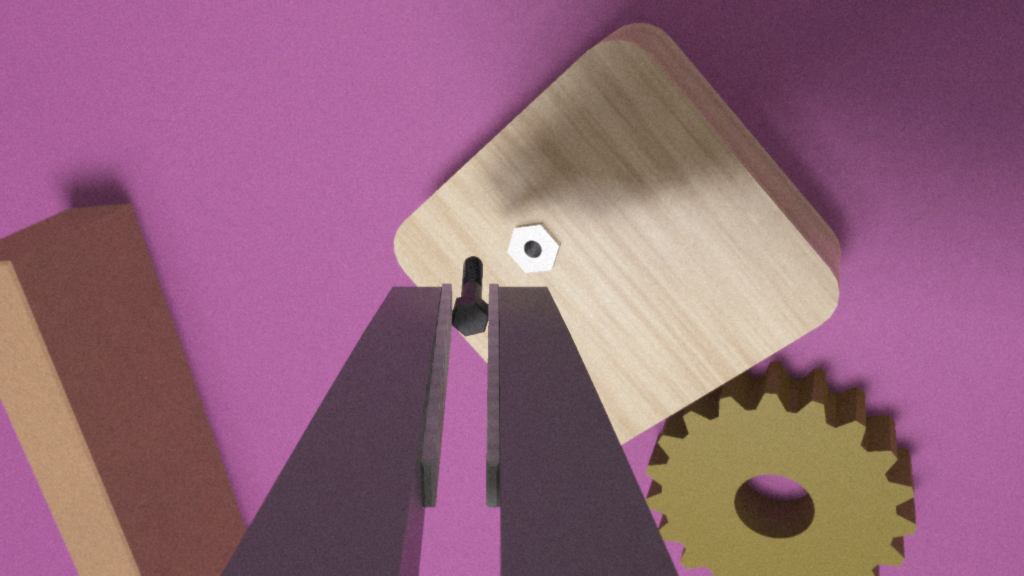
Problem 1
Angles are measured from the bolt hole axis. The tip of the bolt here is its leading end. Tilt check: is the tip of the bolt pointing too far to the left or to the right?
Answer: left
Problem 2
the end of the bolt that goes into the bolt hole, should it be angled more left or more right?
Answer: right
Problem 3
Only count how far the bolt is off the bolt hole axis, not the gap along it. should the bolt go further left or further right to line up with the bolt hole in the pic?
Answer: further right
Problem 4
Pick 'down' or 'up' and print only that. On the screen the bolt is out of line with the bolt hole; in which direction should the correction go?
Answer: down
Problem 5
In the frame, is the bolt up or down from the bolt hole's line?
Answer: It's up from the line in the frame.
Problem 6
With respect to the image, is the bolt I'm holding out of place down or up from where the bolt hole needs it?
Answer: up
